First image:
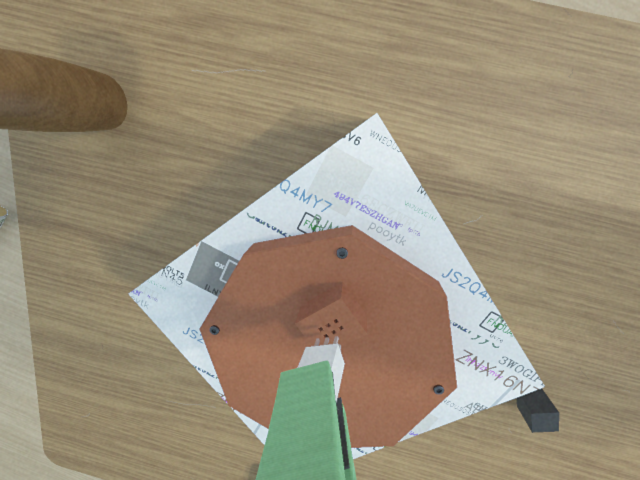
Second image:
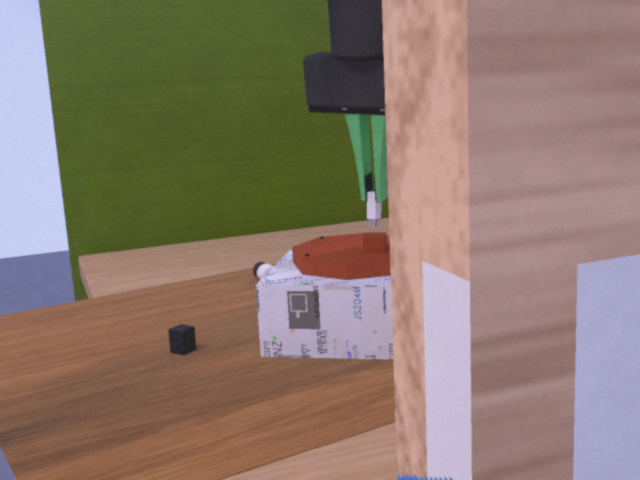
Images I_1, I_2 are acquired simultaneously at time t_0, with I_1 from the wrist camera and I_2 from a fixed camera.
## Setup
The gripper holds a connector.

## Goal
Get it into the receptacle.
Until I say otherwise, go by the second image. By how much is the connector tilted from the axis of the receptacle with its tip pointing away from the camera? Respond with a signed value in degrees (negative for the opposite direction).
-4
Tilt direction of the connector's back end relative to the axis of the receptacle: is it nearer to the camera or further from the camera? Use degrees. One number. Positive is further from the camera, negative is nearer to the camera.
4
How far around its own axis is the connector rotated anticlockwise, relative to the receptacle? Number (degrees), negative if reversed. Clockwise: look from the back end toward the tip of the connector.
-18
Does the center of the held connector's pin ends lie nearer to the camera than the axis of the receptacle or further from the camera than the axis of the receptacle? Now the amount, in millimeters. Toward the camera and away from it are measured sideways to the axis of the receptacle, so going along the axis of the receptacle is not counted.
0.6 mm further
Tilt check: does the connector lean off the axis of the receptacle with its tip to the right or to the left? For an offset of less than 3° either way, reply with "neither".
left
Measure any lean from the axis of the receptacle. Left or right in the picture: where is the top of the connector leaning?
Right
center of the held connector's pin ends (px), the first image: (328, 342)
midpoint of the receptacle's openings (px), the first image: (330, 329)
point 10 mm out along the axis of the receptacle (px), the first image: (328, 345)
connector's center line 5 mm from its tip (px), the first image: (326, 351)
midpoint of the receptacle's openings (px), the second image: (374, 235)
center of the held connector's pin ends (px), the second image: (373, 226)
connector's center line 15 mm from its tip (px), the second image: (374, 208)
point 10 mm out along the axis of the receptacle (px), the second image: (374, 223)
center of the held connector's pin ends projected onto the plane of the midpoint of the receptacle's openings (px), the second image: (374, 234)
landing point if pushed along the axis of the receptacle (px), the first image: (330, 330)
